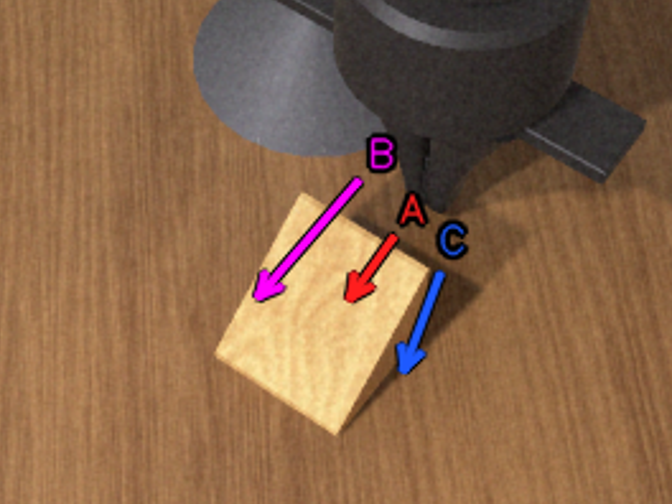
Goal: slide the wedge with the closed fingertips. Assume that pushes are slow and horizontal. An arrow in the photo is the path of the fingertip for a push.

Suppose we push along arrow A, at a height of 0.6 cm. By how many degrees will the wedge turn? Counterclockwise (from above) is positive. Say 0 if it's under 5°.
0
